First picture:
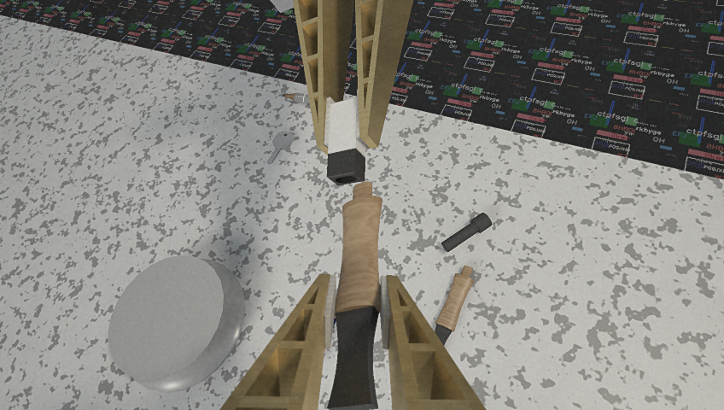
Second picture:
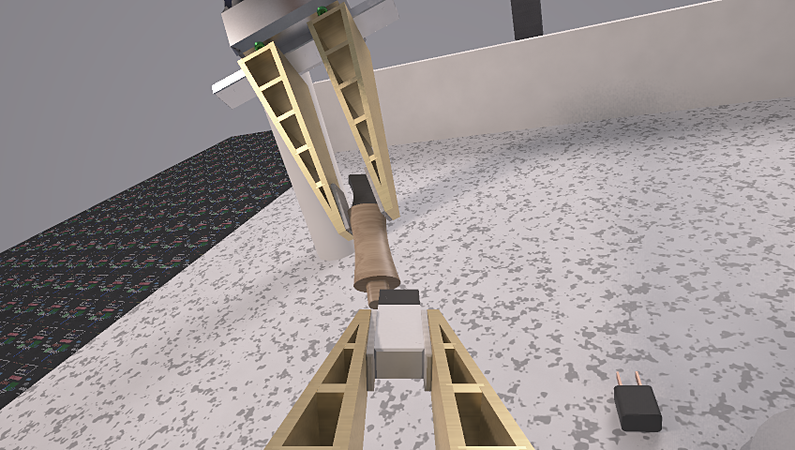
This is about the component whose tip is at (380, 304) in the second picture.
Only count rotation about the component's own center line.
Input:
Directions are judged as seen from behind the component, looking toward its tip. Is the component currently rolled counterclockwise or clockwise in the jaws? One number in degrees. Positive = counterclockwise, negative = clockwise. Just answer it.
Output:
27

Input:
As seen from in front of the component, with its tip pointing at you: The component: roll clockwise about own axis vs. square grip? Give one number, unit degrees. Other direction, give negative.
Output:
27

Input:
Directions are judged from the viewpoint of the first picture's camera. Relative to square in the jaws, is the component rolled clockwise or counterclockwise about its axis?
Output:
counterclockwise

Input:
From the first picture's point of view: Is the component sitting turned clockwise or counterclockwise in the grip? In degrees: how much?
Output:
27° counterclockwise

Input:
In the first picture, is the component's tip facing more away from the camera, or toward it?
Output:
away
